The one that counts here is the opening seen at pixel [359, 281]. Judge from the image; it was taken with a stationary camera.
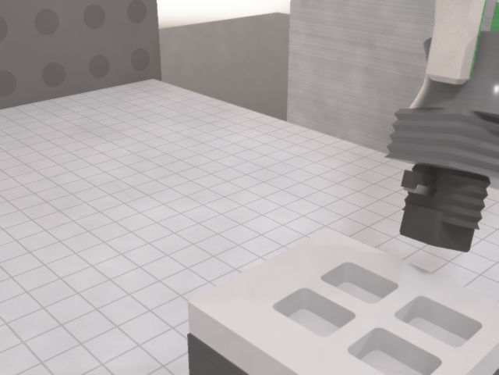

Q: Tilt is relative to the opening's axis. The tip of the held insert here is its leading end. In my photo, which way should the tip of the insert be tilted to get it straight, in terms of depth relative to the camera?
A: Away from the camera

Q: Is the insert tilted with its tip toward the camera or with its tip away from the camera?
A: It's tilted 24° with its tip toward the camera.

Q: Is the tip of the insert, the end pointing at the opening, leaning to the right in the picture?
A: No

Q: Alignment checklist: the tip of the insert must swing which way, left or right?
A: right

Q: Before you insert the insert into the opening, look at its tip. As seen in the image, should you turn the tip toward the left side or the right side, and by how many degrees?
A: The right side, 6 degrees

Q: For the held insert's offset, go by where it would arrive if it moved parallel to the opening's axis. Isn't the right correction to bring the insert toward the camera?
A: Yes

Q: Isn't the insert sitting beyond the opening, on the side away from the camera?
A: Yes

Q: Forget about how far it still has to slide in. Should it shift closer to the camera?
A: Yes

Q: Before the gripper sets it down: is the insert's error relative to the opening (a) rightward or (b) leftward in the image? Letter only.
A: a
